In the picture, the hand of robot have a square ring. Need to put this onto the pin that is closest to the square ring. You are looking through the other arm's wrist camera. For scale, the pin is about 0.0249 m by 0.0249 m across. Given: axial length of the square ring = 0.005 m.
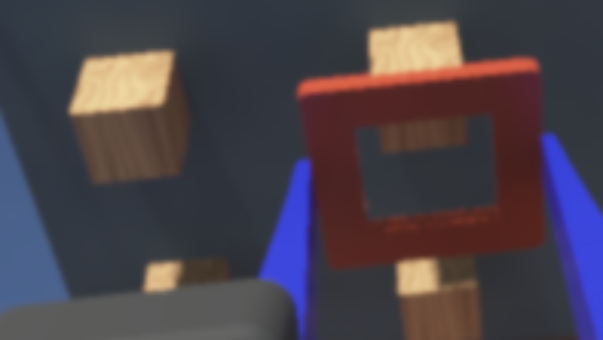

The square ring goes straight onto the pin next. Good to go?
Yes. It's lined up and straight, so guide it straight on.

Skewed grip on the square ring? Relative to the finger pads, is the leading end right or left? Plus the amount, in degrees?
Hard to tell from this view: probably between 24.0° left and 14.0° right. A closer look or another angle would help.

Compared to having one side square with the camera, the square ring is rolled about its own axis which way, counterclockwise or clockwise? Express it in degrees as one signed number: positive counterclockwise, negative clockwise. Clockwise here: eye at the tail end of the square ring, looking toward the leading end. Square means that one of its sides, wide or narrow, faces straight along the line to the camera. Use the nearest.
-0.6

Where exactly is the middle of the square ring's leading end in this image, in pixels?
x=427, y=163

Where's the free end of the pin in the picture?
x=421, y=113

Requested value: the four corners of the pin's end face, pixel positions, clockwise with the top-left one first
x=372, y=82, x=462, y=72, x=467, y=143, x=381, y=153

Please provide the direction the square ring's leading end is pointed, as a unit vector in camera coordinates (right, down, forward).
[-0.09, -0.59, 0.81]

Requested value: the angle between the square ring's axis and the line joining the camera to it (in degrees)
38.8

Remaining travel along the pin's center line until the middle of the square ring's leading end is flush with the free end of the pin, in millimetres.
25 mm

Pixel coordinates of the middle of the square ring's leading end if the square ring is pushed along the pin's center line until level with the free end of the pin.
x=420, y=106

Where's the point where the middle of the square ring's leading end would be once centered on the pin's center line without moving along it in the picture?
x=428, y=171

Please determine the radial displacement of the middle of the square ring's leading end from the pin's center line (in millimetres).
3
